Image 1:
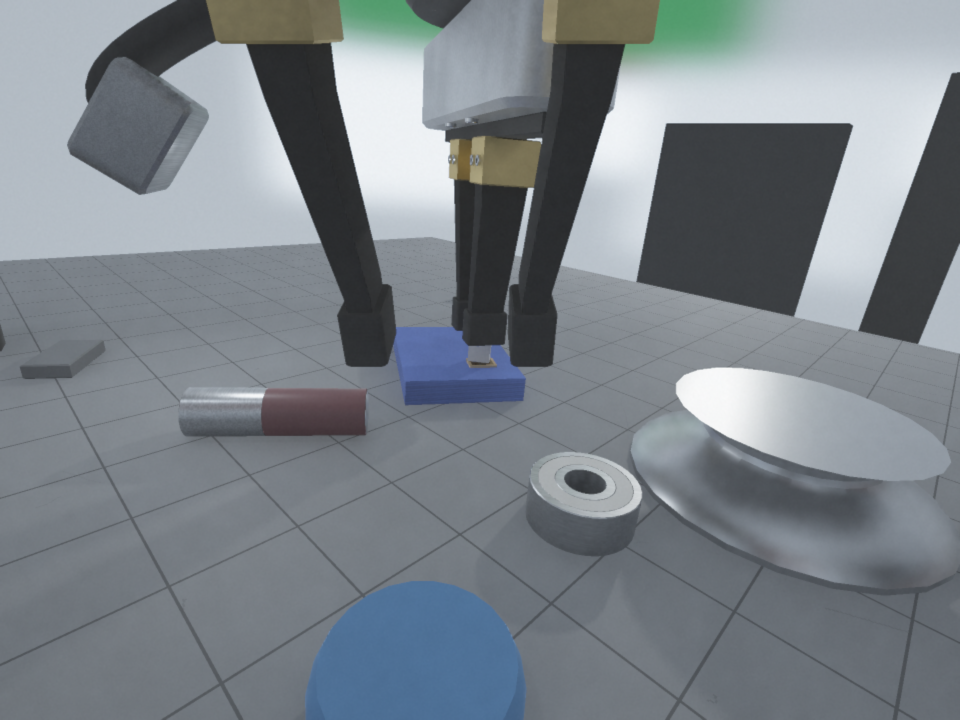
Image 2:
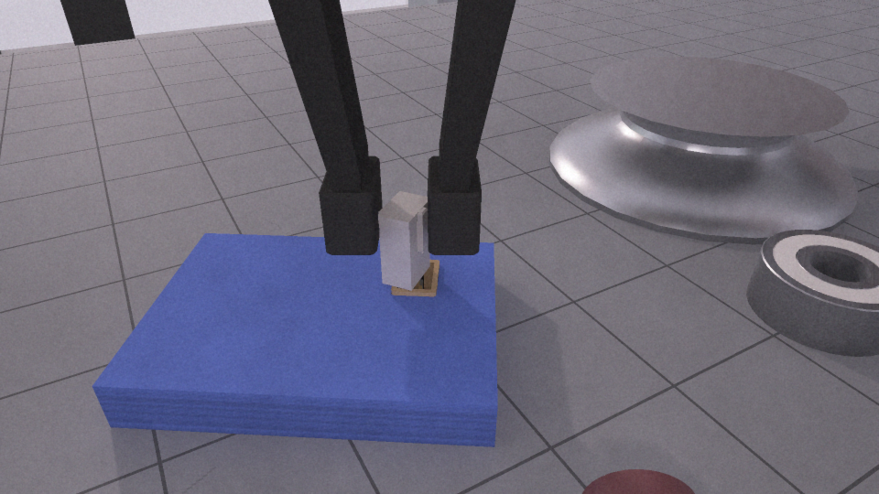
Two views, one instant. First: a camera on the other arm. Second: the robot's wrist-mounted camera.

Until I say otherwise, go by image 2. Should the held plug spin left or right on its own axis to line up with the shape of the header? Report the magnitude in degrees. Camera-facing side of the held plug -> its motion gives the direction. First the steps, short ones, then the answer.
Across its leading end, its midline runs from [392, 272] to [420, 279]
Matched to the header, that would run from [390, 275] to [422, 276]
So it's rolled about 19° left
Final answer: Right, 19°
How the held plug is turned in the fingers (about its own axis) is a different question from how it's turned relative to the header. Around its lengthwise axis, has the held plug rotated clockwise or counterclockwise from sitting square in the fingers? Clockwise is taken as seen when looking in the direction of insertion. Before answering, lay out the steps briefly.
Across its leading end, its midline runs from [392, 272] to [420, 279]
Square in the fingers, that would run from [390, 275] to [422, 275]
So it's rolled about 23° clockwise
Final answer: Clockwise
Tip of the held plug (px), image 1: [479, 359]
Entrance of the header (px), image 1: [481, 361]
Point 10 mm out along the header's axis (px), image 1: [482, 342]
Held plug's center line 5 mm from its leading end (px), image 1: [479, 350]
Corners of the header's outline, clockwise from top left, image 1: [468, 358], [490, 358], [494, 364], [472, 365]
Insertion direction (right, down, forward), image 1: [-0.07, 0.93, 0.36]
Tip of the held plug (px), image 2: [406, 275]
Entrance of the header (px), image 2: [416, 274]
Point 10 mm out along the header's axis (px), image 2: [415, 239]
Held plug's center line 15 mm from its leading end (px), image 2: [404, 221]
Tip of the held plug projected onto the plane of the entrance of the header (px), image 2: [406, 276]
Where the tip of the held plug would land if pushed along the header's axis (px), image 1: [479, 360]
